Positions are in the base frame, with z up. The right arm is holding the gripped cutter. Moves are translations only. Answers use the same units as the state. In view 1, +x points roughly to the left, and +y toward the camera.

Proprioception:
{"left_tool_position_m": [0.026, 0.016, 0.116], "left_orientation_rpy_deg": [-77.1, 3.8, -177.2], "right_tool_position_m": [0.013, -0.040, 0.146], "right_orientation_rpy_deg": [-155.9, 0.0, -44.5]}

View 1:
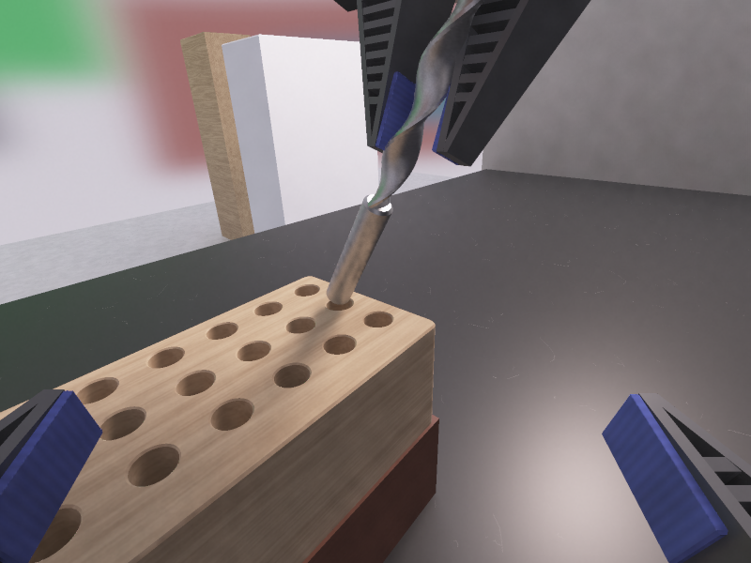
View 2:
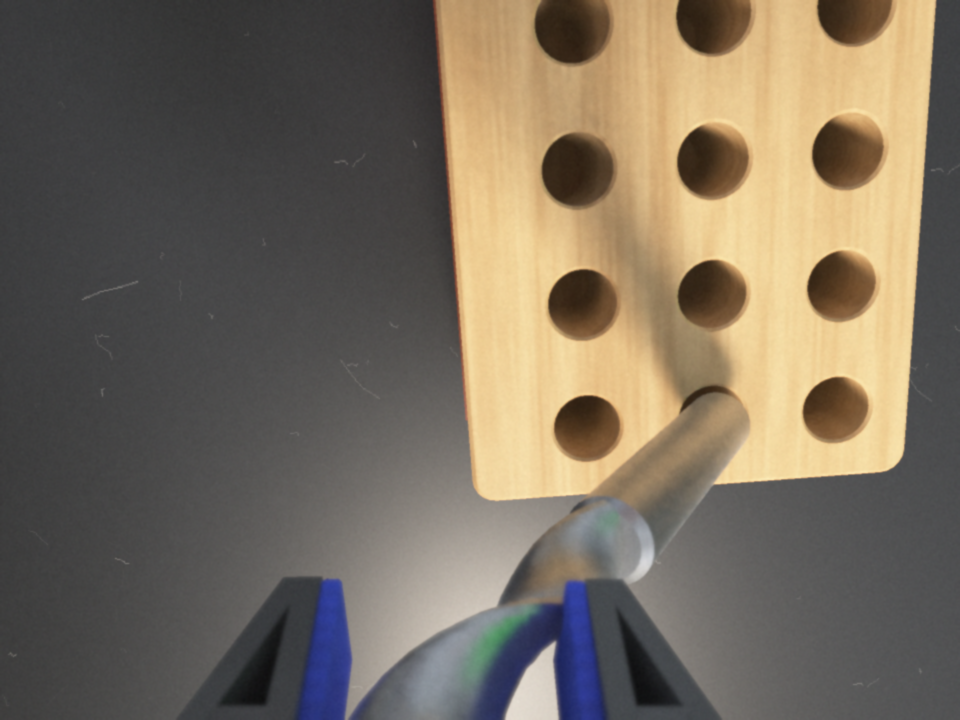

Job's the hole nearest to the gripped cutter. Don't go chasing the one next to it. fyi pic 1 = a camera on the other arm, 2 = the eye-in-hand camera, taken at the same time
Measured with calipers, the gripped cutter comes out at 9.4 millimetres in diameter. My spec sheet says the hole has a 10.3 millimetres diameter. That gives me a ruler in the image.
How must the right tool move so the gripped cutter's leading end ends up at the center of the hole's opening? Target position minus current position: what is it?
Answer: [0.000, -0.001, -0.004]
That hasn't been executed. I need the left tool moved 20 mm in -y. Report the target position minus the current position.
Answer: [0.000, -0.020, 0.000]
